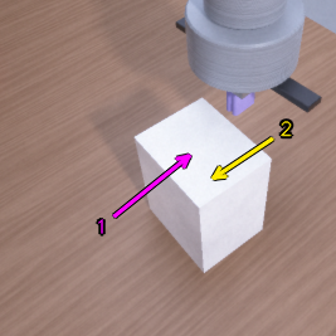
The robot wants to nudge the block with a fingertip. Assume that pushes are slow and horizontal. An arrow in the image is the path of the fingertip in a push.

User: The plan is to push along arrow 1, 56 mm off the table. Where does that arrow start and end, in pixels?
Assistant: From (114, 215) to (188, 156)

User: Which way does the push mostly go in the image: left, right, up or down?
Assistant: right

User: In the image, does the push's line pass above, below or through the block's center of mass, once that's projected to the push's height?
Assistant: Above it

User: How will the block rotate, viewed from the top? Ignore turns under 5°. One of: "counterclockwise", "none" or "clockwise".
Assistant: clockwise
